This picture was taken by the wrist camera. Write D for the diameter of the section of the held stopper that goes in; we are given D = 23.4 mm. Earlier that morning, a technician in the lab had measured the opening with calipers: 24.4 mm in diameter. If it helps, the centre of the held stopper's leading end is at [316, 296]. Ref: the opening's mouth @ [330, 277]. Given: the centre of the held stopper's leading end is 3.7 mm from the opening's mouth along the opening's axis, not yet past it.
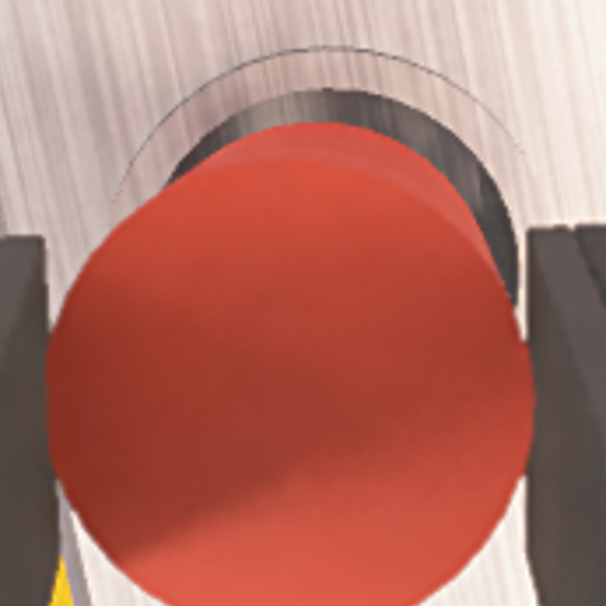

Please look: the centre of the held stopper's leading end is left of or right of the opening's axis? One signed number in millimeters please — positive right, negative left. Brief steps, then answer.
Leading end at [316, 296], opening at [330, 277]
Gap along the axis ≈ 3.7 mm
Pushed straight in, it lands at [315, 286]
Its miss has a component of 14.5 px left
Scale that way ≈ 15.6 px/mm
Offset = 14.5 / 15.6 = 0.9 mm
Final answer: -0.9
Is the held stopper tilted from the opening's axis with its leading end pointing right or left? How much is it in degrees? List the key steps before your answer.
Leading end at [316, 296]
20 mm back along its center line: [297, 363]
If it were straight, that would be at [322, 364]
The difference has a component of 24.7 px left
At about 18.39 px/mm, that's 24.7 / 18.39 = 1.3 mm
Its rear end leans asin(1.3 / 20) = 4° that way, so its leading end points right
Final answer: Right, 4 degrees
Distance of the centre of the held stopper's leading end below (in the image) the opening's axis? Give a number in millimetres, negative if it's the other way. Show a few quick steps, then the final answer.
Leading end at [316, 296], opening at [330, 277]
Gap along the axis ≈ 3.7 mm
Pushed straight in, it lands at [315, 286]
Its miss has a component of 8.6 px down in the image
Scale that way ≈ 15.35 px/mm
Offset = 8.6 / 15.35 = 0.6 mm
Final answer: 0.6
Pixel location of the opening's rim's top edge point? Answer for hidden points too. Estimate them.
[330, 88]
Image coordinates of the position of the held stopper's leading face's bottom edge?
[316, 467]
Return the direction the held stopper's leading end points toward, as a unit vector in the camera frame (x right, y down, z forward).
[0.06, -0.16, 0.98]
